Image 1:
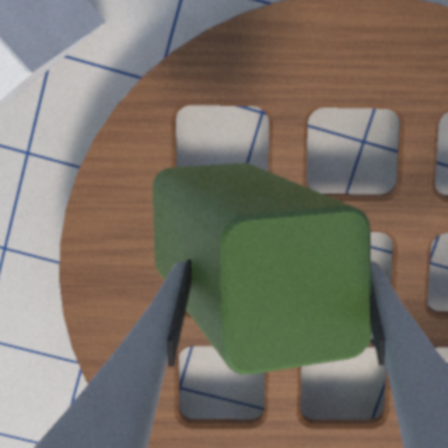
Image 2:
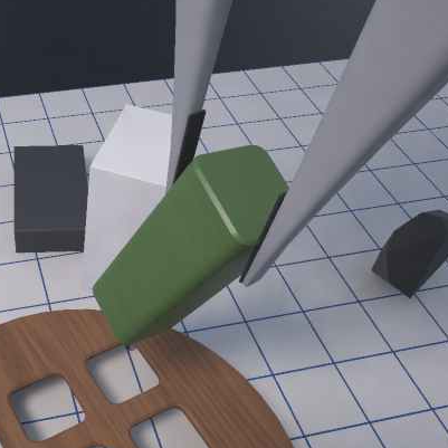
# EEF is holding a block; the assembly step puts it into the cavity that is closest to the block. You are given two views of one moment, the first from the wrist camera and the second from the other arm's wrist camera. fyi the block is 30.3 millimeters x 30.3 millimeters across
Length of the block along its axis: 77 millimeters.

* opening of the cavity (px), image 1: (222, 152)
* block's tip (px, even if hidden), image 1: (208, 219)
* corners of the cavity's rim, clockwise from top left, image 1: (174, 106), (269, 107), (267, 196), (175, 195)
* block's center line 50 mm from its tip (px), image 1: (259, 258)
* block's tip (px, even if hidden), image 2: (132, 307)
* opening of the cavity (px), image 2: (122, 369)
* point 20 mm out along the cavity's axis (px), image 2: (127, 348)
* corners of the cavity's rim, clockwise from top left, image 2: (82, 358), (132, 336), (164, 380), (112, 405)
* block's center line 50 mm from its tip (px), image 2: (198, 242)
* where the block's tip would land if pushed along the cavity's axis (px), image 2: (118, 371)
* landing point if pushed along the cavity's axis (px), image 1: (221, 160)
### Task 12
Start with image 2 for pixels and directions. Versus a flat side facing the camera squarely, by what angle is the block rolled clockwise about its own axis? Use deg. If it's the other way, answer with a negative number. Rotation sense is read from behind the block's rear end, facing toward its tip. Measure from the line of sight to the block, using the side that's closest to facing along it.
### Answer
20.4
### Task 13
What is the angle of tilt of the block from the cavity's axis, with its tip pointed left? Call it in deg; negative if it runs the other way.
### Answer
19.8
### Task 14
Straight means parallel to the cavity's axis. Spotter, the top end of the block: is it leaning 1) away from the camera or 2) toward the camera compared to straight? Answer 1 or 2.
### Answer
2
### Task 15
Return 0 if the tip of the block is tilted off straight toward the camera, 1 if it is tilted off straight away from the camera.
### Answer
1
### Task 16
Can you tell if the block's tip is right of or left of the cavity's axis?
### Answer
left
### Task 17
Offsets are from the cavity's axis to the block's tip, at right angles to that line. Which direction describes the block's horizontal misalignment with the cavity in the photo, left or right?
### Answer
Left
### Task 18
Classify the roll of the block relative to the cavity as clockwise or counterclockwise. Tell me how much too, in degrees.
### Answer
counterclockwise, 0.7°
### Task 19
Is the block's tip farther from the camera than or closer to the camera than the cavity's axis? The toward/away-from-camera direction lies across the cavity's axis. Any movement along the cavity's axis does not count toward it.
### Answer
closer
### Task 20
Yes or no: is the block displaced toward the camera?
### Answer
Yes
